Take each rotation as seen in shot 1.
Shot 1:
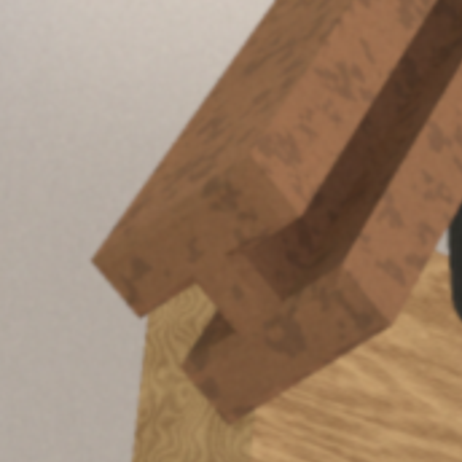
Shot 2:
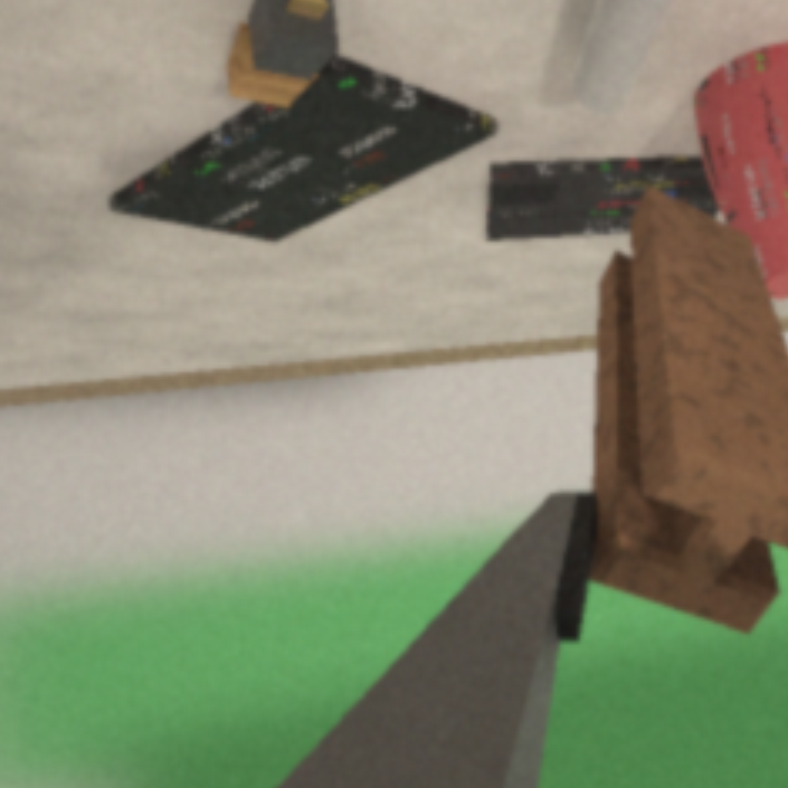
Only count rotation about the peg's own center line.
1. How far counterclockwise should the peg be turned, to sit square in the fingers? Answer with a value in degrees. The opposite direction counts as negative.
-28

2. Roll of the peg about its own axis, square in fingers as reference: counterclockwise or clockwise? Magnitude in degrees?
Counterclockwise, 28°
